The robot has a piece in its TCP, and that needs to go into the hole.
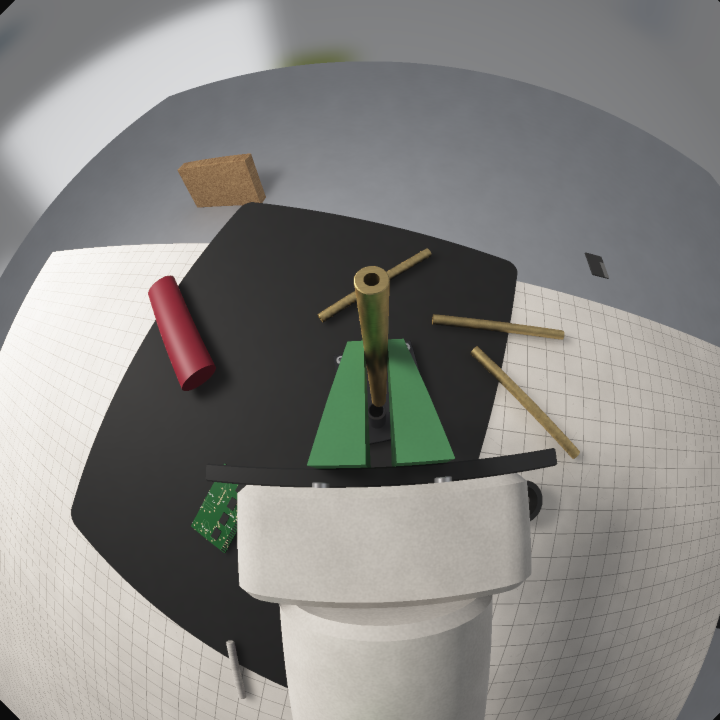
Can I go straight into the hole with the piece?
Not yet. Swing the piece's top 3° toward the top of the picture, pivoting on its tip. Move the piece 1.6 mm to the left and 3.4 mm toward the bottom of the picture. Then push it straight in.
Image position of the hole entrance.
(376, 410)
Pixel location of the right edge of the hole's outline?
(383, 409)
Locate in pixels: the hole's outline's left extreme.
(369, 410)
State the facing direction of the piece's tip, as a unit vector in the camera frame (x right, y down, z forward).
[0.05, 0.36, 0.93]
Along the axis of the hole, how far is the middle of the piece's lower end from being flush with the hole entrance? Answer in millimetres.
Hard to tell when looking along the axis: roughly 0 to 16 mm. A look from the side would settle it.
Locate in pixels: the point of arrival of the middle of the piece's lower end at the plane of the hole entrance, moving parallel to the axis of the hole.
(379, 404)
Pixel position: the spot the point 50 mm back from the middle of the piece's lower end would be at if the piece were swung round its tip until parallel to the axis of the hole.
(377, 367)
